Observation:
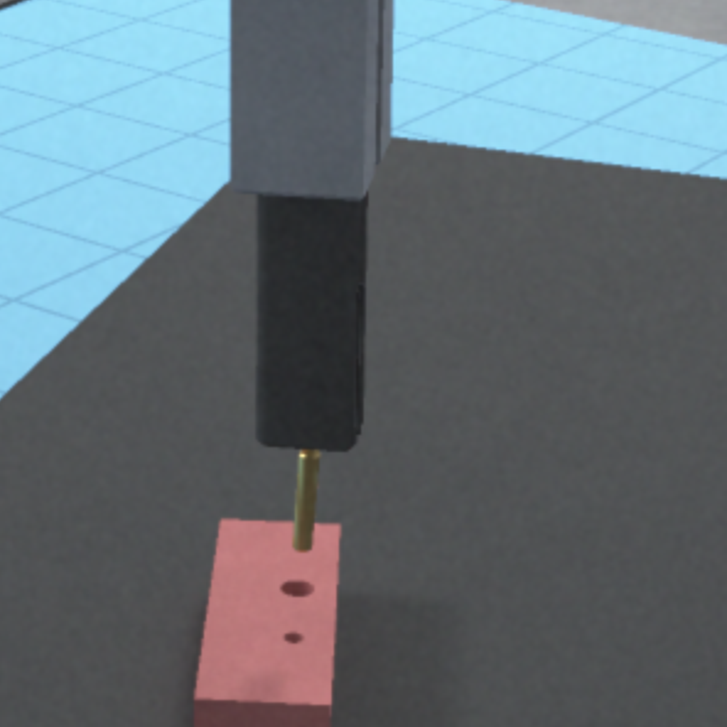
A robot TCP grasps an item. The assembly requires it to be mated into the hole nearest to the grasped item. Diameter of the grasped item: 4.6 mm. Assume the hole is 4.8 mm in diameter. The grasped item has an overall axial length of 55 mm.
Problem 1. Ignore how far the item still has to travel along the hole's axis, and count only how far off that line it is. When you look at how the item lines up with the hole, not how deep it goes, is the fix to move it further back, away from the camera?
No
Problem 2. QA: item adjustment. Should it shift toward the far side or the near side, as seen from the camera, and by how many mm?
Near side, 1.8 mm
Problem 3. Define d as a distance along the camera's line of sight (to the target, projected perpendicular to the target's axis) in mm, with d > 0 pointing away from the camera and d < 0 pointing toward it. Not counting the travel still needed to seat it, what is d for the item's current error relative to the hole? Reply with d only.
1.8
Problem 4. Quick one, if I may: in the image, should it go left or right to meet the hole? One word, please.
left
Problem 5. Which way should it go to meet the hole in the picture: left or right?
Left
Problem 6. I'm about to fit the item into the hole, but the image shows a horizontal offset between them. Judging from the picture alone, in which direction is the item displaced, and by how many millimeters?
Right, 1.2 mm.
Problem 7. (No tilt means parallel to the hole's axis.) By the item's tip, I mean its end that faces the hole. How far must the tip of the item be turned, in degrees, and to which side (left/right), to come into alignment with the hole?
2 degrees, right
